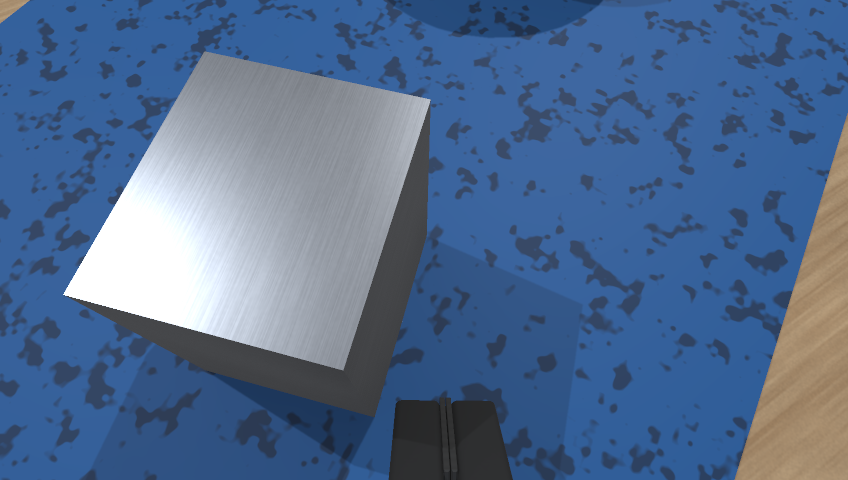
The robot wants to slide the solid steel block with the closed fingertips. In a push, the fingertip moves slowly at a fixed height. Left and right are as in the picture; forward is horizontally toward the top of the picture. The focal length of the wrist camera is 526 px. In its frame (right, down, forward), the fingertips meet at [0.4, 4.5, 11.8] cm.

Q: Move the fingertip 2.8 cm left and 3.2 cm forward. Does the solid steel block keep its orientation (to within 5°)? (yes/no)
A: no

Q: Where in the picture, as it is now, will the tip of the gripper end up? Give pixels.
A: [329, 300]

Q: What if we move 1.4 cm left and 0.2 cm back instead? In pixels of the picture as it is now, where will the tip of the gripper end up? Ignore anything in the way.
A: [381, 449]

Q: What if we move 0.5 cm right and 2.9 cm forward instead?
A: [461, 314]
